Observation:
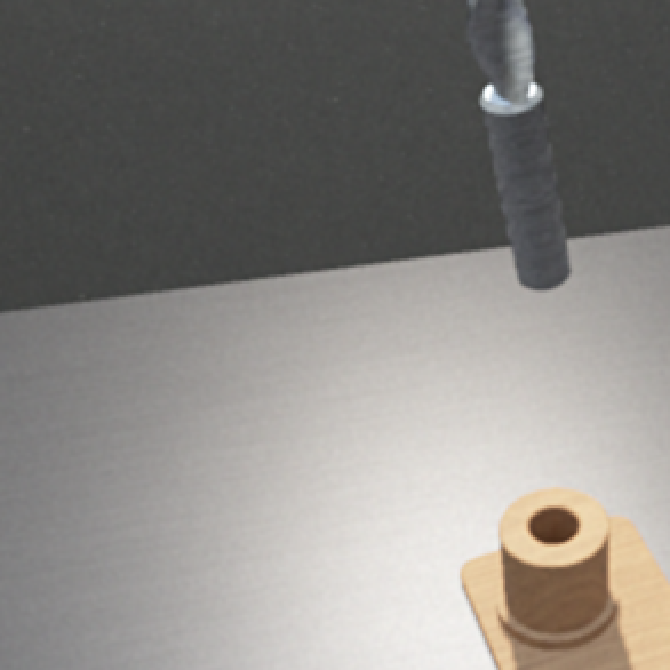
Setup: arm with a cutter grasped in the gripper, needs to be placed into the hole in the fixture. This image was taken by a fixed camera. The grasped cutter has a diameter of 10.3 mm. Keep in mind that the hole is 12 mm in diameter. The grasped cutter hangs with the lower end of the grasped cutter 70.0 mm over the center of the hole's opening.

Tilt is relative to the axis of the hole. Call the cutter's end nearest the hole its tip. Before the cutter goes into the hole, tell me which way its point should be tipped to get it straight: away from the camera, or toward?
Toward

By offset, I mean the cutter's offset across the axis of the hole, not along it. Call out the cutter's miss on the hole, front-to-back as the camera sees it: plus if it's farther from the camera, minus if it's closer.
-2.9 mm

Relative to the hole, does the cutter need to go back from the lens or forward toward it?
Back from the lens, 2.9 mm.

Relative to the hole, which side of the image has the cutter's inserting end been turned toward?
Right

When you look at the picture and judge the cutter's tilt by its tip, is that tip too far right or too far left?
The tip is too far right.
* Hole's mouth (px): x=554, y=524
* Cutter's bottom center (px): x=544, y=277
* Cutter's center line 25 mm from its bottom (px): x=524, y=167
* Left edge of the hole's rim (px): x=527, y=526
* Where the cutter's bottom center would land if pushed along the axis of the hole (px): x=555, y=534
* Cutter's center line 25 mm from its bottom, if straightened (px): x=540, y=158
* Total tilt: 8.6°
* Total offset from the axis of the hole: 3.0 mm
